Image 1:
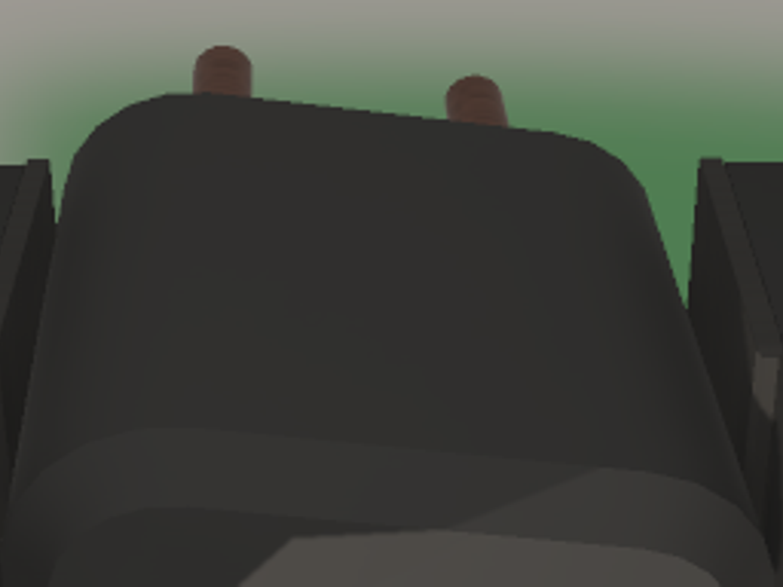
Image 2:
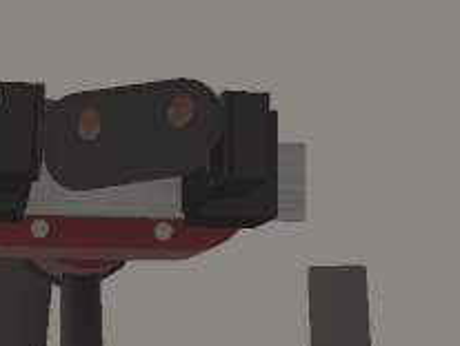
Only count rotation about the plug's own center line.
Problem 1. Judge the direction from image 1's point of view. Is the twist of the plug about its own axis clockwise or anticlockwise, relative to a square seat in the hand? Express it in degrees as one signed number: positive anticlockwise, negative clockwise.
-10
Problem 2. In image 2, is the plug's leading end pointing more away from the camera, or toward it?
toward
